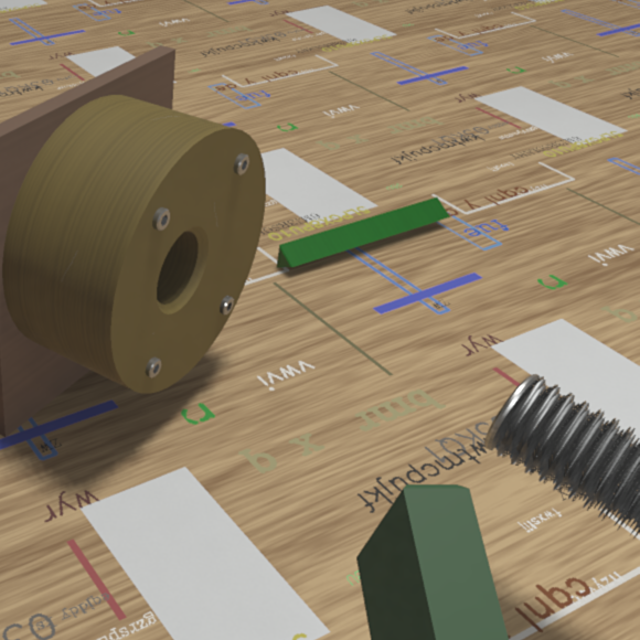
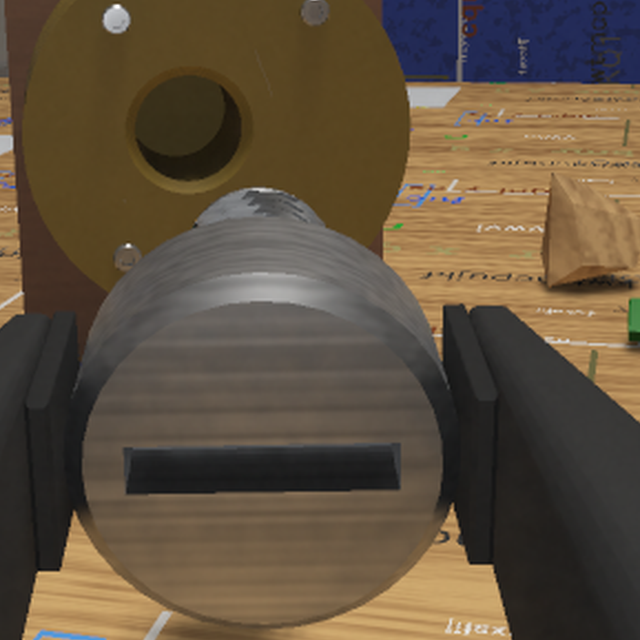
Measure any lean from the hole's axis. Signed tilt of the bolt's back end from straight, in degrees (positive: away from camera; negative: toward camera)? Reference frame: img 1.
-3°

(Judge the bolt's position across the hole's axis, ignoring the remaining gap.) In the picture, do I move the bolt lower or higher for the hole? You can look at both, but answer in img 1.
Move it higher in the picture.

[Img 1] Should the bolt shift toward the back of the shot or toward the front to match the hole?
Toward the front

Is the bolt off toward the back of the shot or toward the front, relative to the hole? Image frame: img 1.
Toward the back

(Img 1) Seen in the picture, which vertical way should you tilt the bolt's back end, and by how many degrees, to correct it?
Up, 9°

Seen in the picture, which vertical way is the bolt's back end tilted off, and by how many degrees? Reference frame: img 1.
Down, 9°
